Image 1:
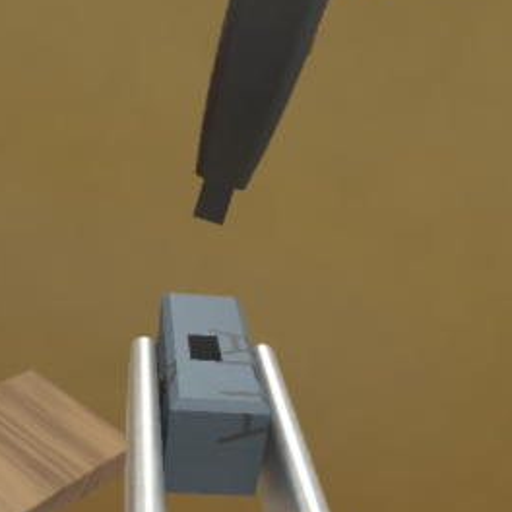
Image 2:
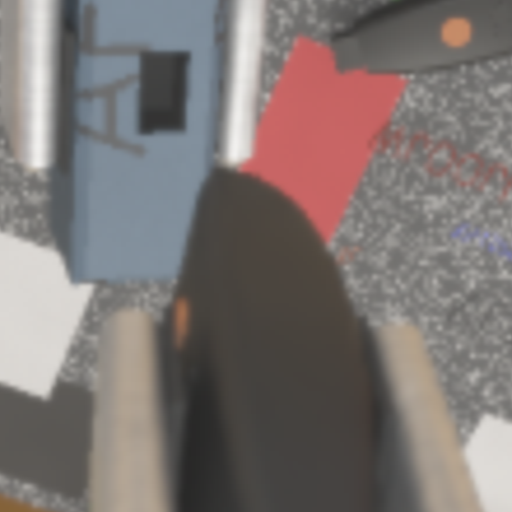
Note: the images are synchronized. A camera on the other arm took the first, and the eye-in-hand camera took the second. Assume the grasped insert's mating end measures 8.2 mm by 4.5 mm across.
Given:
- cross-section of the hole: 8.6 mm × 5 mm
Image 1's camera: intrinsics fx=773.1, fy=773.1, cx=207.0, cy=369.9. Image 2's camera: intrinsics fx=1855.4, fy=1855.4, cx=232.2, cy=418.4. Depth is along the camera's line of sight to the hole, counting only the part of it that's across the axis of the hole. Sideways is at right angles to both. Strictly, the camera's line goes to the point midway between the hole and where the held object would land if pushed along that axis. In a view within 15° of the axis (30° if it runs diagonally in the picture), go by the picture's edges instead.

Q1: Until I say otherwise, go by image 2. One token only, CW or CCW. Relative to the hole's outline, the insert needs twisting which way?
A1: CCW

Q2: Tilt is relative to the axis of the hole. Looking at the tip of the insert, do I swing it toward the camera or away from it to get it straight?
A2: Toward

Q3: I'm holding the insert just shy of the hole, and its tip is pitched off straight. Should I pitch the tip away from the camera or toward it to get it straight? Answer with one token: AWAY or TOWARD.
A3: TOWARD

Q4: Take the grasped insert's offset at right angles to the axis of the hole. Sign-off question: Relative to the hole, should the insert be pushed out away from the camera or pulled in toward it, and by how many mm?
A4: In toward the camera, 3 mm

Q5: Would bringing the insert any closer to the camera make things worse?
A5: No

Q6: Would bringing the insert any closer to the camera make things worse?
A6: No

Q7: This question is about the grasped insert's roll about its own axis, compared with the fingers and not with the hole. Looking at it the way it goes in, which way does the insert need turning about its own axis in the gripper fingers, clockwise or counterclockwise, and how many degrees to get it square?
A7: 8° counterclockwise

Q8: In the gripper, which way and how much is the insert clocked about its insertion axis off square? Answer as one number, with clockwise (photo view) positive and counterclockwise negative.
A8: 8°

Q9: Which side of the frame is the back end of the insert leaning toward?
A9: Left
